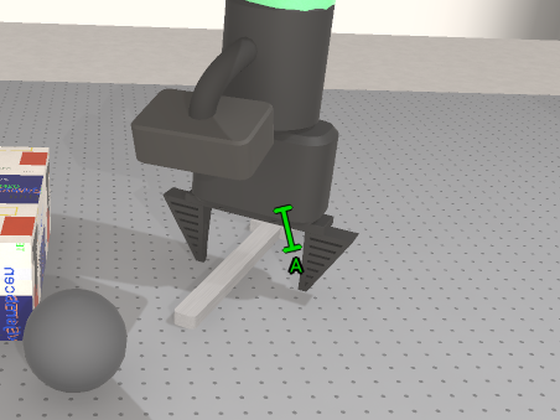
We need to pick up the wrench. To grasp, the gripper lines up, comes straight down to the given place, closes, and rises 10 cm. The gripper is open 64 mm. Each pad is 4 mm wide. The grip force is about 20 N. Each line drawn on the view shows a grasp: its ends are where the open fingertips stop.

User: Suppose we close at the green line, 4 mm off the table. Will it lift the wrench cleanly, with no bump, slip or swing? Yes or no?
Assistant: Yes
